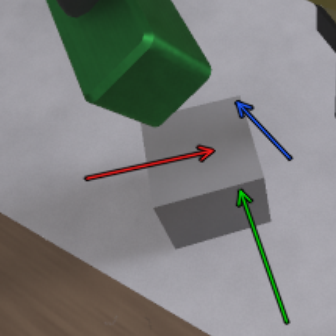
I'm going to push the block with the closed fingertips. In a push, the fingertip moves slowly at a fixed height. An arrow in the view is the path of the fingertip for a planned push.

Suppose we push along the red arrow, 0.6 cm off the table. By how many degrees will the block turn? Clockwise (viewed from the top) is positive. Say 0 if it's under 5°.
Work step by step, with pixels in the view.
The push goes from [86, 178] to [212, 150].
In the view, it goes mostly right.
The center of mass is at [207, 172]. Projected to the push's height, it's at [212, 187].
The push's line passes above the center of mass.
Pushing right, above the center of mass, turns it clockwise.
Answer: 46
